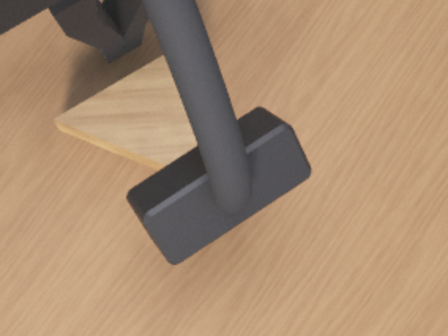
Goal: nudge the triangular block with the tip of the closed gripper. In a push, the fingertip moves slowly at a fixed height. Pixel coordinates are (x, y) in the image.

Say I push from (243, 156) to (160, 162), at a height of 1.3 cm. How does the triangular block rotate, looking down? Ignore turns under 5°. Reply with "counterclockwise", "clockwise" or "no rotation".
clockwise

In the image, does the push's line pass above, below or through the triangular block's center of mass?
Below it

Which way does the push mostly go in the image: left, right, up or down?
left
